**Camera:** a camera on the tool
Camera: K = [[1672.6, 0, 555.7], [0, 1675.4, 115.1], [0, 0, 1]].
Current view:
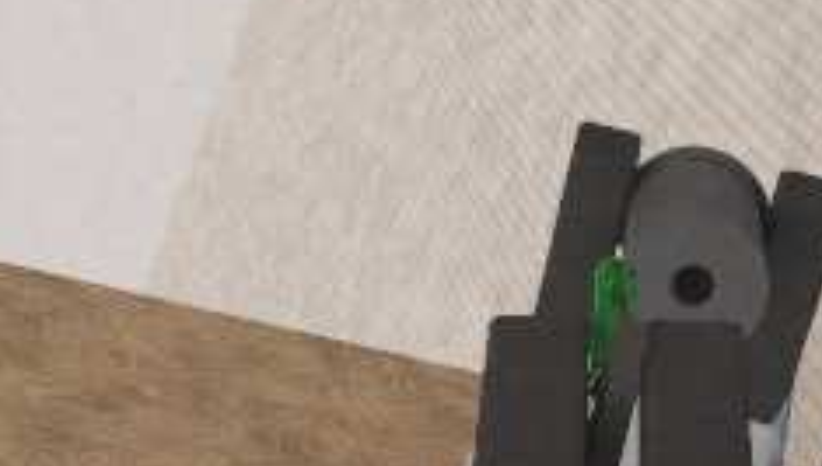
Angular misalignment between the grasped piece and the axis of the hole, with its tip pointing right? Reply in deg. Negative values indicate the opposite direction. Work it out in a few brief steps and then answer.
Tip at (615, 273)
30 mm back along its center line: (612, 373)
If it were straight, that would be at (600, 381)
The difference has a component of 11.7 px right
At about 11.52 px/mm, that's 11.7 / 11.52 = 1.0 mm
Its back end leans asin(1.0 / 30) = 2° that way, so its tip points left
Final answer: -2

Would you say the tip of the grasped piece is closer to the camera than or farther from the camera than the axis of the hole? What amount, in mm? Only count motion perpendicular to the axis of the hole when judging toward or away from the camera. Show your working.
Tip at (615, 273), hole at (693, 286)
Gap along the axis ≈ 16.7 mm
Pushed straight in, it lands at (621, 227)
Its miss has a component of 53.8 px closer to the camera
Scale that way ≈ 8.38 px/mm
Offset = 53.8 / 8.38 = 6.4 mm
Final answer: 6.4 mm closer

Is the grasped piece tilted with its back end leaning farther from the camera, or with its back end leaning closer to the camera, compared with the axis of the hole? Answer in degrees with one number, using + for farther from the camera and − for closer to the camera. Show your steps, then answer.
Tip at (615, 273)
30 mm back along its center line: (612, 373)
If it were straight, that would be at (600, 381)
The difference has a component of 8.1 px closer to the camera
At about 10.85 px/mm, that's 8.1 / 10.85 = 0.7 mm
Its back end leans asin(0.7 / 30) = 1° that way, so its tip points farther from the camera
Final answer: -1
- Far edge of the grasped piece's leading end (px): (614, 291)
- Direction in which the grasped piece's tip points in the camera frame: [0.04, -0.20, 0.98]
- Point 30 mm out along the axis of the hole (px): (694, 385)
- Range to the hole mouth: 19.3 cm
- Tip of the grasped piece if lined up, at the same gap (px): (693, 337)
